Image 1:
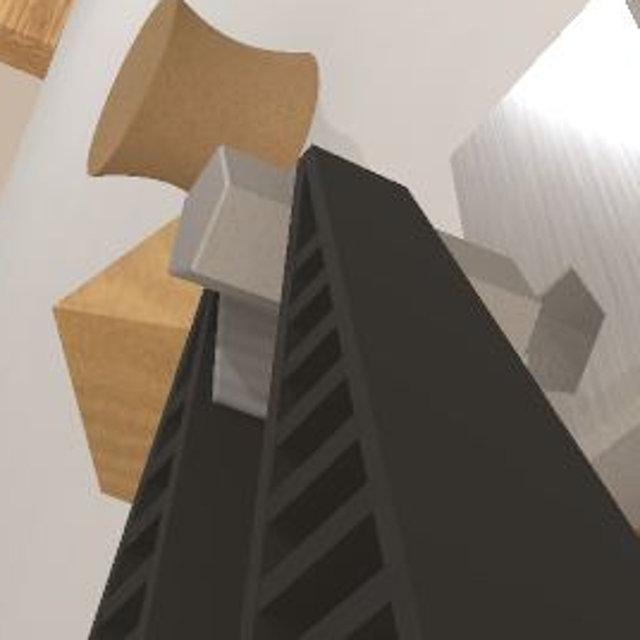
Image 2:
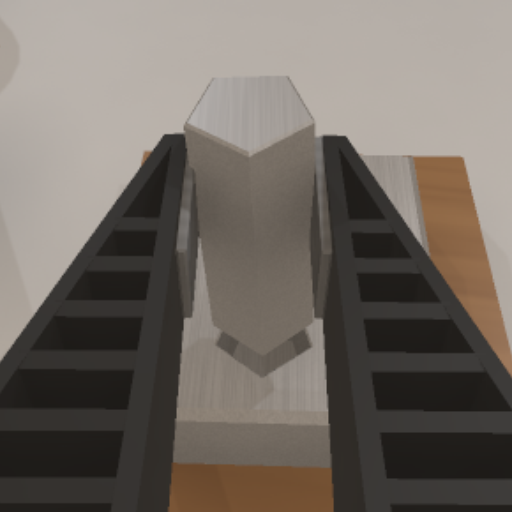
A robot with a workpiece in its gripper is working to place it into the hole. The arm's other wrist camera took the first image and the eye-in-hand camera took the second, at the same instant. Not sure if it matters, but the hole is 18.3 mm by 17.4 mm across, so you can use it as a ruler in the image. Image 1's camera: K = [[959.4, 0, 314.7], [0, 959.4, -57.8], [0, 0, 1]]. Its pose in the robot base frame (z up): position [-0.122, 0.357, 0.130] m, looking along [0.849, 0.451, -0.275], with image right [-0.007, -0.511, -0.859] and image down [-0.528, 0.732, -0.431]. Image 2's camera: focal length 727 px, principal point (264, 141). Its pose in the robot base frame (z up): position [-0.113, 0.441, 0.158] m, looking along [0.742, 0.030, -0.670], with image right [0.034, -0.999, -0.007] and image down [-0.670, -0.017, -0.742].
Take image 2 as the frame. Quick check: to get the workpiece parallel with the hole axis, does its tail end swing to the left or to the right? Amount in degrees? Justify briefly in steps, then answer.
Tip at (262, 311)
30 mm back along its center line: (255, 198)
If it were straight, that would be at (261, 198)
The difference has a component of 5.8 px to the left
At about 6.44 px/mm, that's 5.8 / 6.44 = 0.9 mm
Its tail end leans asin(0.9 / 30) = 2° that way, so its tip points to the right
Final answer: Right, 2 degrees

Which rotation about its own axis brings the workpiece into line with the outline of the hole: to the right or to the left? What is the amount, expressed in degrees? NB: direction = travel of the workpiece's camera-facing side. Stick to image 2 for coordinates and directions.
Left, 2 degrees

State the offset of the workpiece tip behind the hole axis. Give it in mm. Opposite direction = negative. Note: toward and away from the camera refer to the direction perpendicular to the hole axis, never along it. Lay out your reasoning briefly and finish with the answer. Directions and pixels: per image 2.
Image 2: tip at (262, 311), hole at (264, 331)
Image 1: tip at (503, 326), hole at (558, 332)
Let g be the gap along the axis, d the offset away from image 2's camera, and s the offset to the right in image 2
s ≈ -0.2 mm
In image 2 it looks 3.5 mm out along the axis: 0.55 g + 0.84 d = 3.5
In image 1 it looks 7.4 mm out along the axis: 0.8 g + 0.45 d - 0.4 s = 7.4
Solving: g = 10.8 mm, d = -2.9 mm
Final answer: -2.9
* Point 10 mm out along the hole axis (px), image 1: (503, 310)
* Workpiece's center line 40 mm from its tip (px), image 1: (252, 233)
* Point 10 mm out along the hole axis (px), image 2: (263, 300)
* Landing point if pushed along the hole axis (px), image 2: (263, 344)
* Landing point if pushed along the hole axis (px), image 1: (562, 349)
